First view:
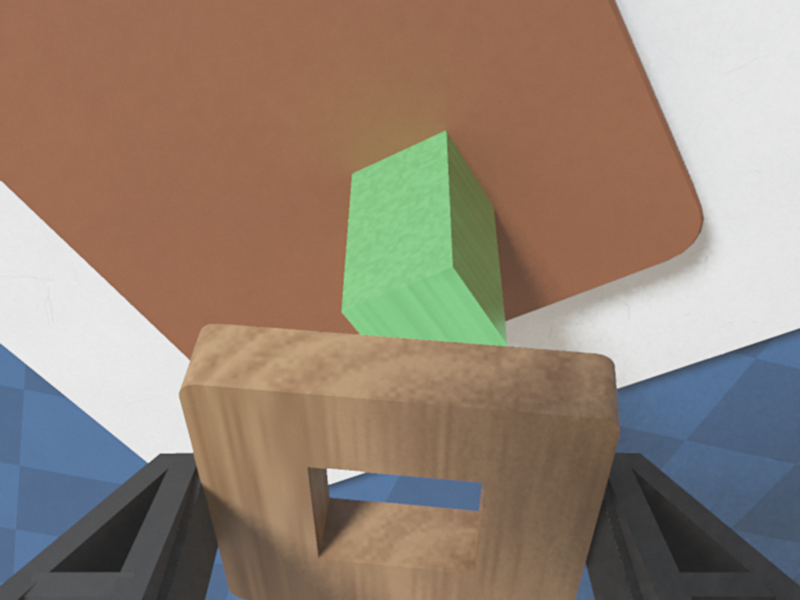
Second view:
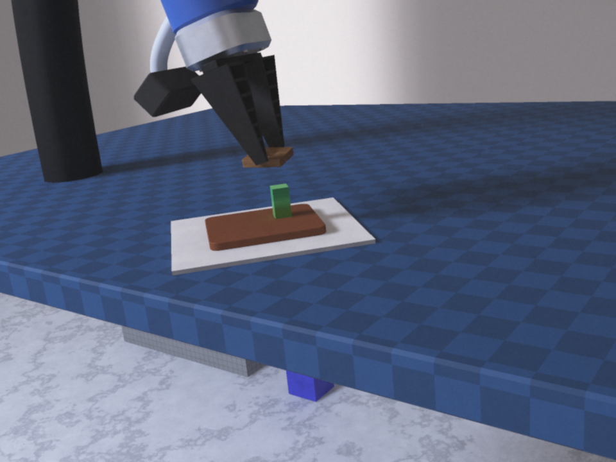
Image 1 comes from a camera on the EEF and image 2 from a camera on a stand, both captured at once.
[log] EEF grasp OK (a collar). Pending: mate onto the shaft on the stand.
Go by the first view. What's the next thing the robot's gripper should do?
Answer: Swing the collar's back end 6° to the right, pivoting on its leading end. Roll it 29° anticlockwise, as seen from its back end. Shift the collar 0.22 cm to the right and 0.55 cm further from the camera. Then push it straight on.
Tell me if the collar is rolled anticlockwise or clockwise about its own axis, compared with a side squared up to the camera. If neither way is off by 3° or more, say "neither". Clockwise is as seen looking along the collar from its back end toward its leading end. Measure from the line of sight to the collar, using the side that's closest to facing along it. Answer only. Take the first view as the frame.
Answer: Anticlockwise
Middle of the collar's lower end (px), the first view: (404, 460)
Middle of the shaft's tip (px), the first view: (426, 329)
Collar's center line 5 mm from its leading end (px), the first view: (398, 508)
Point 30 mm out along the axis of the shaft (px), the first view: (429, 577)
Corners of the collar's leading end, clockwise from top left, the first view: (197, 319), (618, 352), (565, 570), (246, 539)
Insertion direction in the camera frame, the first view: [0.01, -0.69, 0.72]
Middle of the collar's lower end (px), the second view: (268, 161)
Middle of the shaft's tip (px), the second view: (279, 186)
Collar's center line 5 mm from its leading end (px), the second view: (268, 155)
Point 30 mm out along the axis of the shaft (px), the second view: (275, 149)
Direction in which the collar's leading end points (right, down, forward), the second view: [0.11, 0.92, 0.39]
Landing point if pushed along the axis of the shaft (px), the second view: (271, 187)
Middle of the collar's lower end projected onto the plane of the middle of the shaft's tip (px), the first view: (405, 292)
